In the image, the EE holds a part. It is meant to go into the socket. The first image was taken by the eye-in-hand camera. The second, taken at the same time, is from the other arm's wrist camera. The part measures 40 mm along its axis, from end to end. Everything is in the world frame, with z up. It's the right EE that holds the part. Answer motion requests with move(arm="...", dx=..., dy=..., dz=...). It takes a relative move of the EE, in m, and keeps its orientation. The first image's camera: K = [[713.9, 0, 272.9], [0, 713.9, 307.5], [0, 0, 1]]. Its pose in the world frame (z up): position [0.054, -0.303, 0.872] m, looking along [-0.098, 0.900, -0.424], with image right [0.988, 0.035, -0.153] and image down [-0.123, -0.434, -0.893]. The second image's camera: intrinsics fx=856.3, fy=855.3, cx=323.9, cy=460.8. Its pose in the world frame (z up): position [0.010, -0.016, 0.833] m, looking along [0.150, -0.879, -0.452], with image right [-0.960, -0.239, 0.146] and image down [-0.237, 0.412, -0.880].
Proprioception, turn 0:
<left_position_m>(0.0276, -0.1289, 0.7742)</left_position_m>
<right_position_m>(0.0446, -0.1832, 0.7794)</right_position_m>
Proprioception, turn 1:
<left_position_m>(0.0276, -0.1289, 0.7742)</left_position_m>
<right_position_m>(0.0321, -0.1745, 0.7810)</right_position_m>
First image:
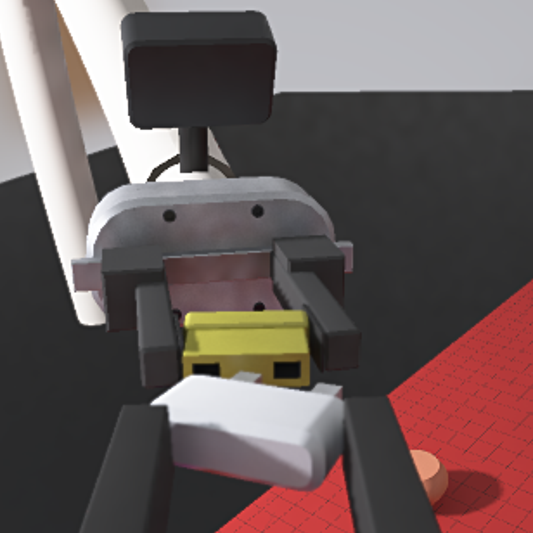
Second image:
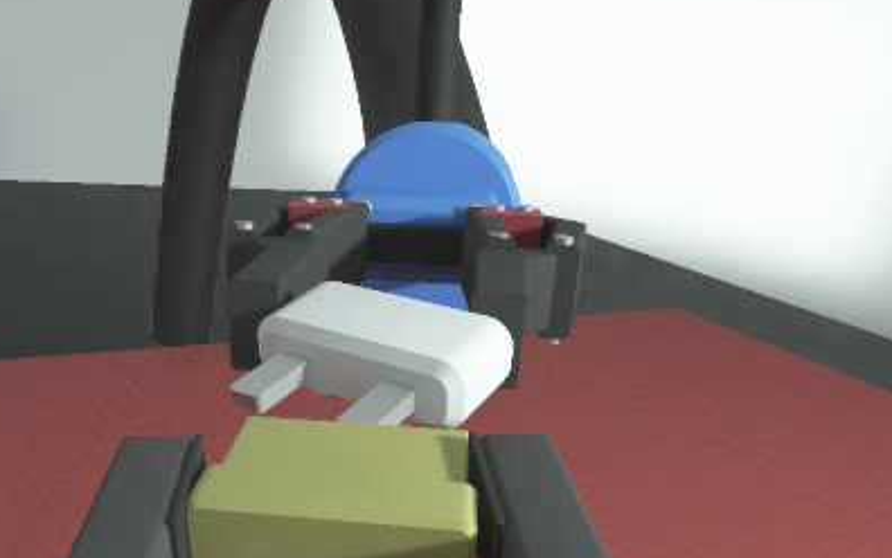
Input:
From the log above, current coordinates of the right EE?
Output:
(0.0321, -0.1745, 0.7810)
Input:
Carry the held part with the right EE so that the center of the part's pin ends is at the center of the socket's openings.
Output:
move(arm="right", dx=-0.0121, dy=0.0087, dz=0.0007)
